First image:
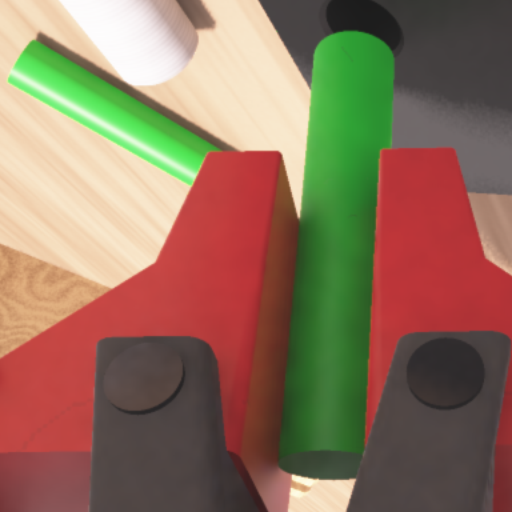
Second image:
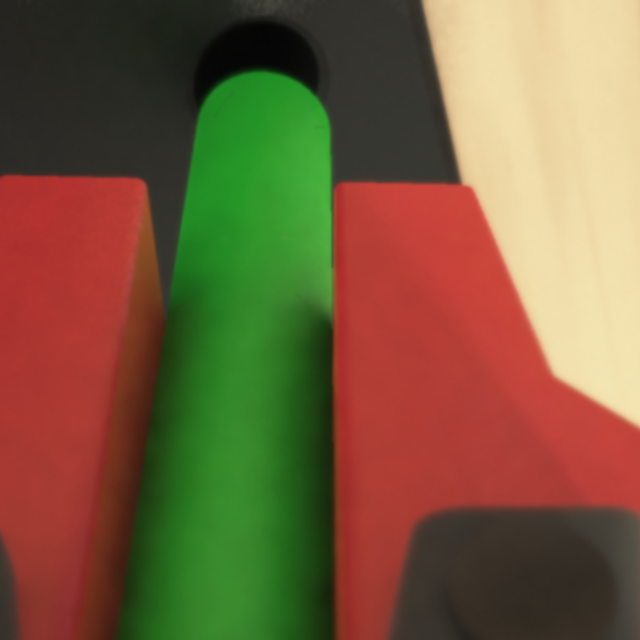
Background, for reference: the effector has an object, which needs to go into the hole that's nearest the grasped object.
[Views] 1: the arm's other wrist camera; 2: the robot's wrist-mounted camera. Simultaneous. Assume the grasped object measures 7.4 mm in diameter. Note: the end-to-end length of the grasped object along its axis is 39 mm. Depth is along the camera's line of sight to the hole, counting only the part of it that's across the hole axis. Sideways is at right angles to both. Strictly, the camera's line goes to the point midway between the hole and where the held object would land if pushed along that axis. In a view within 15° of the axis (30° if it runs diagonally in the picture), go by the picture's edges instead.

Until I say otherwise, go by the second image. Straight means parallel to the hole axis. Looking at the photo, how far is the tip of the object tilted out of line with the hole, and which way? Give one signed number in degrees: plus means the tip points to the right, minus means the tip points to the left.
15°

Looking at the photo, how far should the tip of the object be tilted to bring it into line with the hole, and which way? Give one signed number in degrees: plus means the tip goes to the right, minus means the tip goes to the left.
-15°

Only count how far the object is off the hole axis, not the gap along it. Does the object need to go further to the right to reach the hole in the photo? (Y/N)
Y

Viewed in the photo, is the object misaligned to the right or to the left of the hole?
Left

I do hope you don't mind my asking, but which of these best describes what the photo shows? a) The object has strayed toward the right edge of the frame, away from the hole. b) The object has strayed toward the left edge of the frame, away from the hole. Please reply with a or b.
b

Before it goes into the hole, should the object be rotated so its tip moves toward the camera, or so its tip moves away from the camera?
It should be rotated so its tip moves toward the camera.

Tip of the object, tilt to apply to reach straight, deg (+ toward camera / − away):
8°
